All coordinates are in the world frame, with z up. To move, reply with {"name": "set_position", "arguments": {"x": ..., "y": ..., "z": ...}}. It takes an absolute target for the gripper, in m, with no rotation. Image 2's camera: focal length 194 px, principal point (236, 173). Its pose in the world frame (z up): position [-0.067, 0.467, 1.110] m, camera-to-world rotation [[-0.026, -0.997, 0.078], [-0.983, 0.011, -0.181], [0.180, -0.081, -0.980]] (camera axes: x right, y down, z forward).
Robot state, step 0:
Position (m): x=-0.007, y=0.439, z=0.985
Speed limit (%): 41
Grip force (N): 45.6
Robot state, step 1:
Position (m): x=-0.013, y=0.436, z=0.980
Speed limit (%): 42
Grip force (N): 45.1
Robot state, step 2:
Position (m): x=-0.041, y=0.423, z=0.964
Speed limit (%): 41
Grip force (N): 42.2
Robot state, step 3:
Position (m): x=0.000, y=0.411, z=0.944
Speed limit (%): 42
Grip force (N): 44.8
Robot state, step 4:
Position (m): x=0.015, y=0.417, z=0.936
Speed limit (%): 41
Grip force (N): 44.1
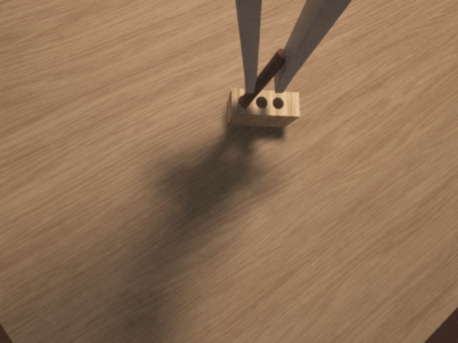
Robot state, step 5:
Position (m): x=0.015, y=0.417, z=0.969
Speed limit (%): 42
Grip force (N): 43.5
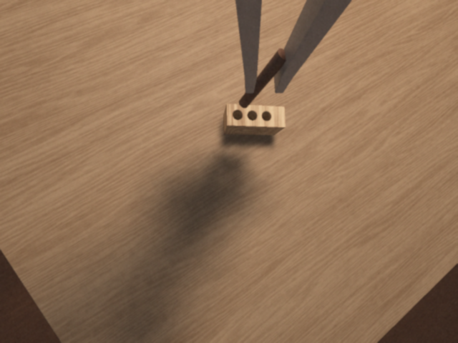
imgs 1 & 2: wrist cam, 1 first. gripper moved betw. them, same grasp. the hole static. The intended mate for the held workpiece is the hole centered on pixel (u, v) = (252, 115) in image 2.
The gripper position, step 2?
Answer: x=-0.041, y=0.423, z=0.964

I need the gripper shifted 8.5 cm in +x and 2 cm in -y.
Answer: {"name": "set_position", "arguments": {"x": 0.100, "y": 0.397, "z": 0.969}}
